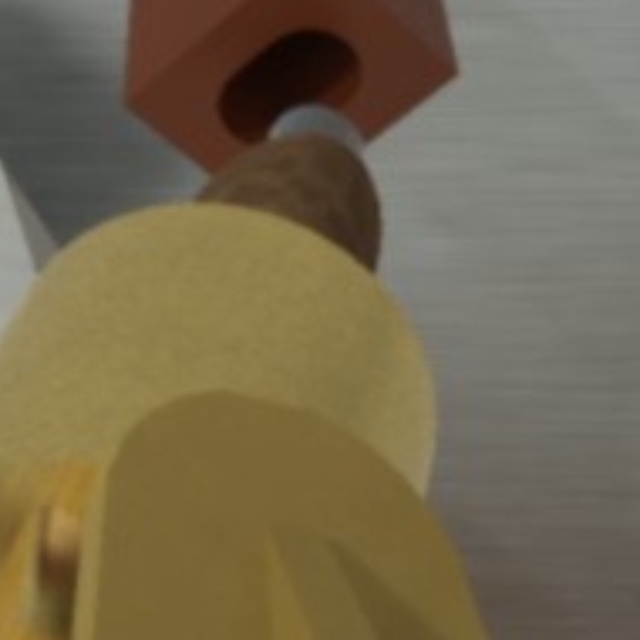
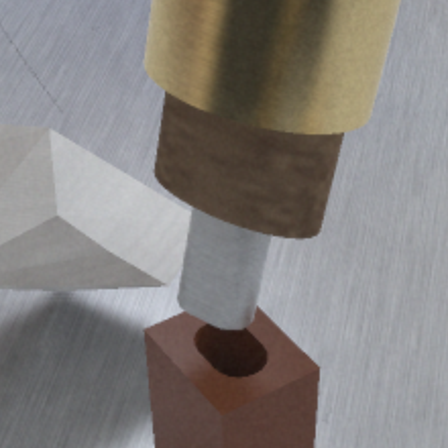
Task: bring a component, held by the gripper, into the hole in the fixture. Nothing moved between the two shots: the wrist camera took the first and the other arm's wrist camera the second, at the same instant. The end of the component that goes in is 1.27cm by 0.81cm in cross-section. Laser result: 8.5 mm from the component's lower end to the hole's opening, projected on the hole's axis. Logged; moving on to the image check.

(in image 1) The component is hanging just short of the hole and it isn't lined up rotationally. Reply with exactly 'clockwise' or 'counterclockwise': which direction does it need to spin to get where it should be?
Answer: clockwise

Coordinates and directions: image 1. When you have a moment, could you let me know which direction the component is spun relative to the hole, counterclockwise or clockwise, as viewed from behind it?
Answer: Counterclockwise

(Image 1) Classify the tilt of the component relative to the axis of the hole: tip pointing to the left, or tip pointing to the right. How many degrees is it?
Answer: Right, 12.5°

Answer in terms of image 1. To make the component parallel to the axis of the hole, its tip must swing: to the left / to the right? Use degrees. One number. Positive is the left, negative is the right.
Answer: 12.5

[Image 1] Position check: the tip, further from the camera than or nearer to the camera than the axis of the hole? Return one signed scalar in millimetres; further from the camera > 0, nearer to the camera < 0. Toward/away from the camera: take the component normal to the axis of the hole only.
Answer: 2

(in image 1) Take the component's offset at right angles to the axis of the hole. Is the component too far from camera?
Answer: Yes

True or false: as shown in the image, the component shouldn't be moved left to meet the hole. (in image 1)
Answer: False

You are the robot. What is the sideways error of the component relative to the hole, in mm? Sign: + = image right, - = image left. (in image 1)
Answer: +1 mm

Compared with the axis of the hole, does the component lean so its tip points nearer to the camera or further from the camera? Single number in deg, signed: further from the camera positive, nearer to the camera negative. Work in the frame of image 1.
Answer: 9.4
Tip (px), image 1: (306, 167)
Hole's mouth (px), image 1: (289, 89)
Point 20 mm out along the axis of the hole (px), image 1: (299, 230)
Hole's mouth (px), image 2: (230, 348)
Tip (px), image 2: (214, 310)
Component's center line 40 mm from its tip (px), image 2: (264, 52)
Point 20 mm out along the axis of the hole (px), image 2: (229, 249)
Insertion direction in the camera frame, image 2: [-0.02, 0.65, 0.76]
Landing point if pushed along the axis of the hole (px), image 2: (215, 351)
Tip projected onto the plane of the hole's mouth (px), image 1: (301, 110)
